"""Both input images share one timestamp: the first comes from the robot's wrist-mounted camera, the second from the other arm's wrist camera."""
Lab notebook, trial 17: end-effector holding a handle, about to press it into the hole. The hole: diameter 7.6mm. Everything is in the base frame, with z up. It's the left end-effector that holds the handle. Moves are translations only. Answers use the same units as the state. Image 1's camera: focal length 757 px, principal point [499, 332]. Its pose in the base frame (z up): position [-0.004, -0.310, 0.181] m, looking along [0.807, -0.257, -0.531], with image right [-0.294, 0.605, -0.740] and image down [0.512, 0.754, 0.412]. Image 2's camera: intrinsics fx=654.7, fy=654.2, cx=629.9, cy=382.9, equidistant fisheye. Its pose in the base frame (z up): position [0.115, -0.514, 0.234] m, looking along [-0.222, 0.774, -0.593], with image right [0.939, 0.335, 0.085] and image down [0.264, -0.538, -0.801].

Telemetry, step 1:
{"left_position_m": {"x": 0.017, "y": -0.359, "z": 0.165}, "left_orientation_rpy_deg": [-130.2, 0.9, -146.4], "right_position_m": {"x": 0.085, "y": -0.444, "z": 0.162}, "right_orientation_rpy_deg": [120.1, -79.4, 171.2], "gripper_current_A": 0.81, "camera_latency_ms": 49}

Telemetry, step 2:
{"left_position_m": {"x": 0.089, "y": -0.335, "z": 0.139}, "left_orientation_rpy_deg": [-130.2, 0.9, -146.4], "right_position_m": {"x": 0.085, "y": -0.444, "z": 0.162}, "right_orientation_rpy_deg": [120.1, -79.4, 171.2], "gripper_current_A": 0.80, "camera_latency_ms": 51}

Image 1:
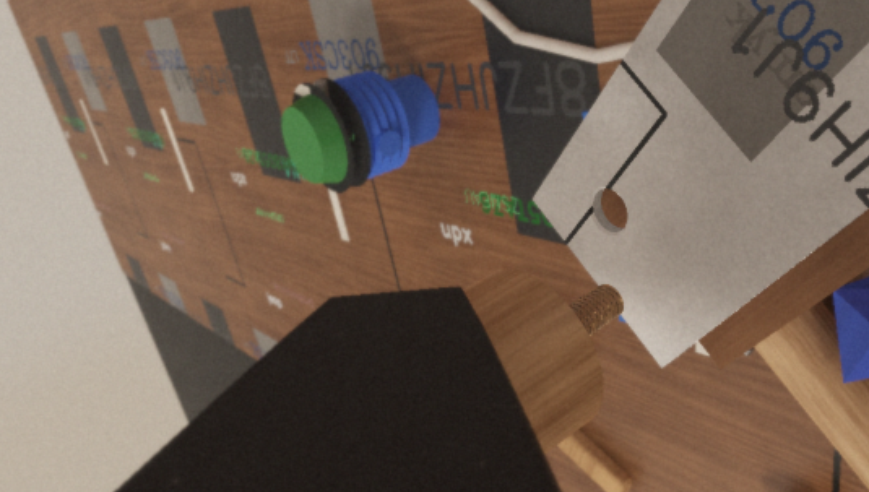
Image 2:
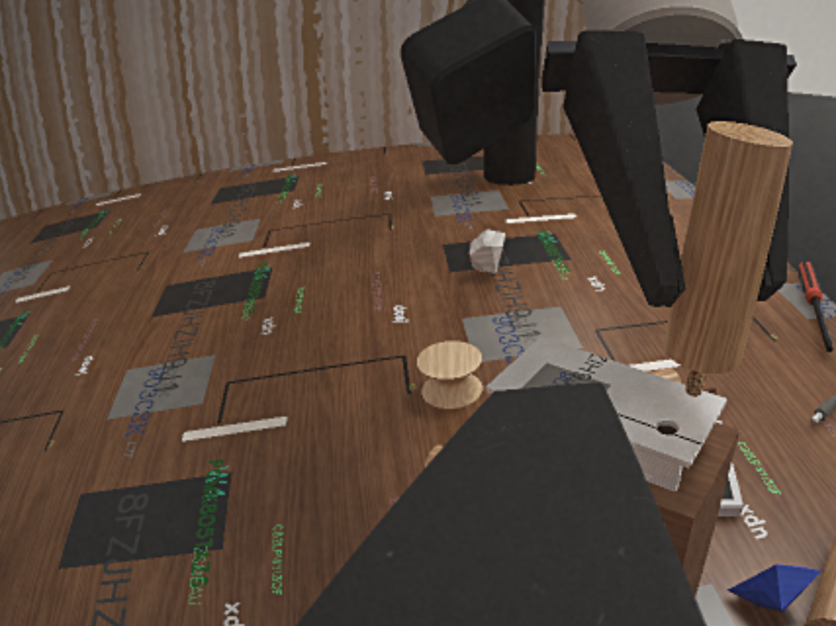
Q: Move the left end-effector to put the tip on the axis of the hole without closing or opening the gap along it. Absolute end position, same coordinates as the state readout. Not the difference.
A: {"x": 0.084, "y": -0.347, "z": 0.139}

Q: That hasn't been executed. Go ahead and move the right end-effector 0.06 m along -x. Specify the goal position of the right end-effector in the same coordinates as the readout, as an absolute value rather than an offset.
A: {"x": 0.025, "y": -0.444, "z": 0.162}
